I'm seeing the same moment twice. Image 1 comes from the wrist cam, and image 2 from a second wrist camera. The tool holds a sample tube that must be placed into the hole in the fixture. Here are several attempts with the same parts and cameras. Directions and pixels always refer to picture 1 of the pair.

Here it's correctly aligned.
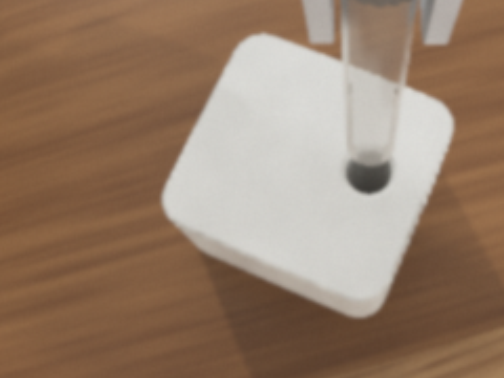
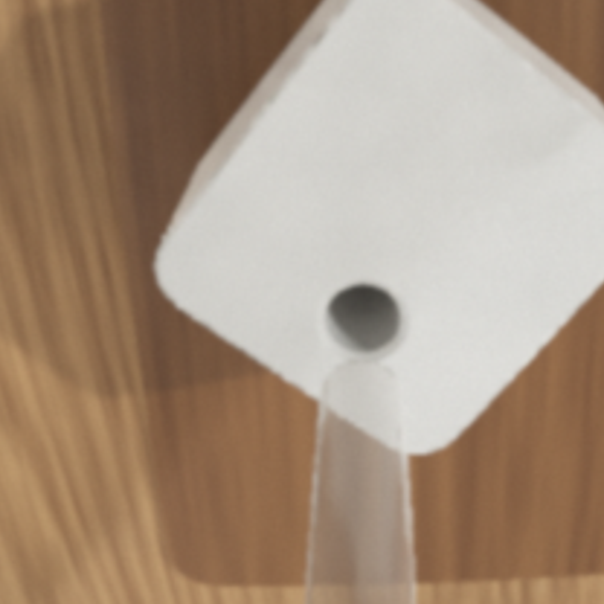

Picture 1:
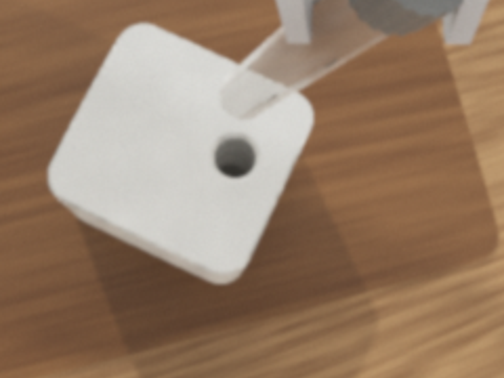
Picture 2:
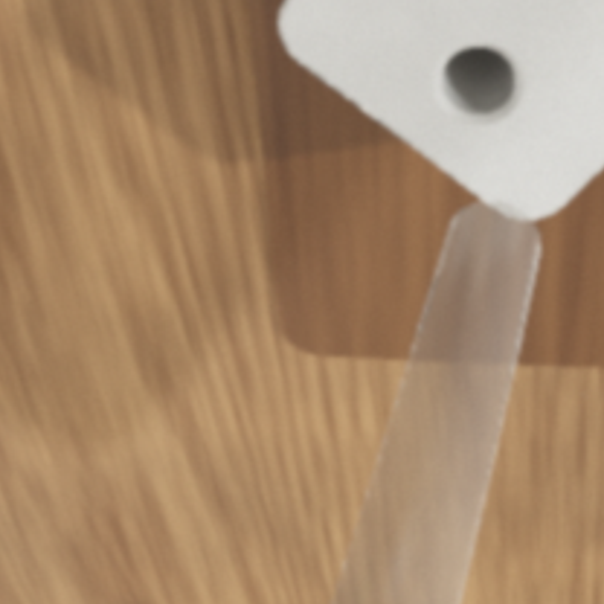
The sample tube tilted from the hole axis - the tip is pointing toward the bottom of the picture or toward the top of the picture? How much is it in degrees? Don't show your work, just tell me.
5 degrees up
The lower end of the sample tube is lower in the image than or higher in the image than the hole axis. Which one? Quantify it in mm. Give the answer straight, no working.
4.2 mm higher
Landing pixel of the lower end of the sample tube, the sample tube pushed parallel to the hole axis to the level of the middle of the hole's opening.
(234, 143)
